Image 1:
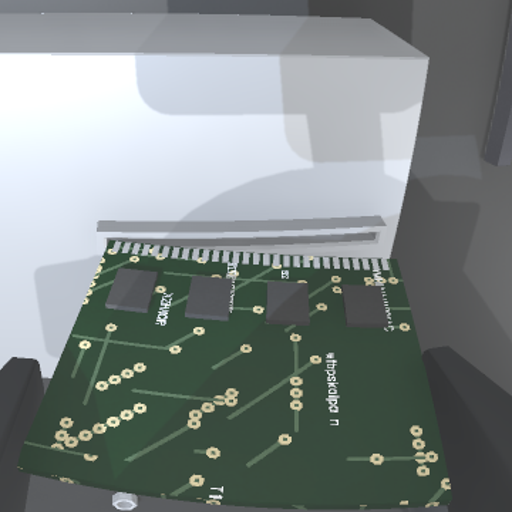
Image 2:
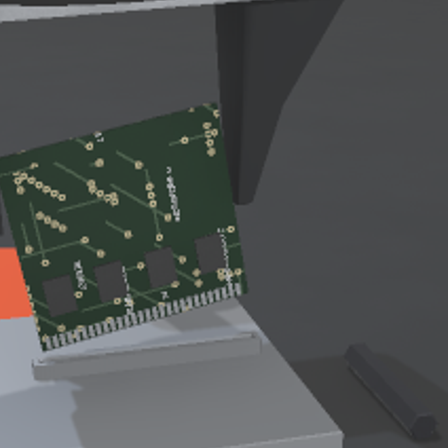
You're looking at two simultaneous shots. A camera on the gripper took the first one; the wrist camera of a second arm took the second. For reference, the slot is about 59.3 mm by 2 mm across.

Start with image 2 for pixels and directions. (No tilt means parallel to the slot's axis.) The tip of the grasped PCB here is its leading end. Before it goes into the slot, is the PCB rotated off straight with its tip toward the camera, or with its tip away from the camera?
It's rotated with its tip away from the camera.
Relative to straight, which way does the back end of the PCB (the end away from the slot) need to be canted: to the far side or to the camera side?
Far side
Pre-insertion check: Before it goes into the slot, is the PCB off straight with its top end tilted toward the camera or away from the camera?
Its top end is tilted 4.1° toward the camera.
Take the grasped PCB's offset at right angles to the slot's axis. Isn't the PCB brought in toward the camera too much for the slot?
No
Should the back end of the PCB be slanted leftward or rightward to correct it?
It should be slanted rightward.
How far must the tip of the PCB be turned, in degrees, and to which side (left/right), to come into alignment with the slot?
9.6 degrees, left
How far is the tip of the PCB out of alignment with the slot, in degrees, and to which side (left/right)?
9.6 degrees, right
